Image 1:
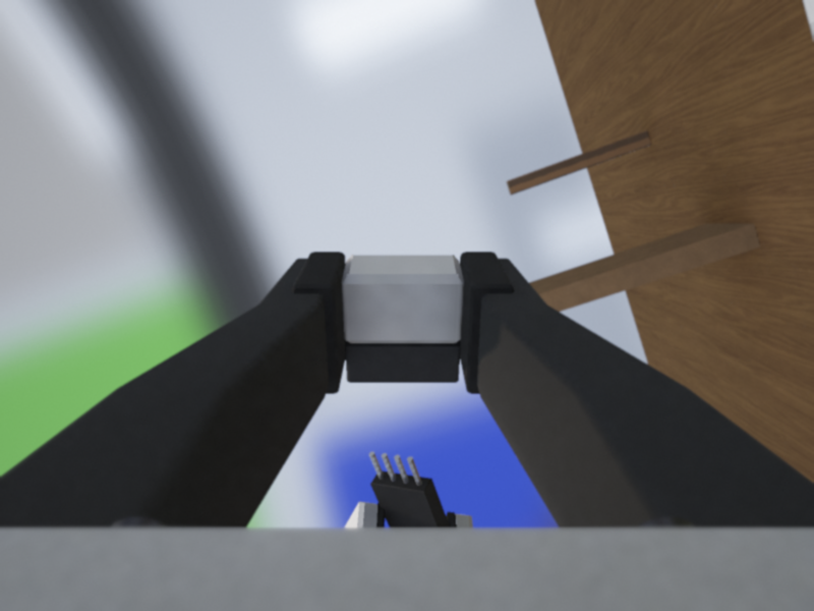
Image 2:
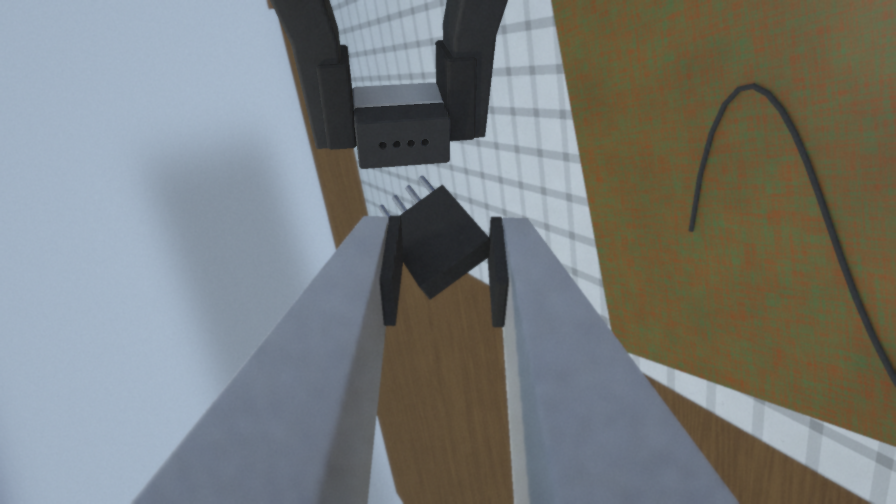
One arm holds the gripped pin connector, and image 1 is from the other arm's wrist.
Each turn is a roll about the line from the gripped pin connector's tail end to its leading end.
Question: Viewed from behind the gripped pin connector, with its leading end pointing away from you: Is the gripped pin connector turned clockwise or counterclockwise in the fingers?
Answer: counterclockwise
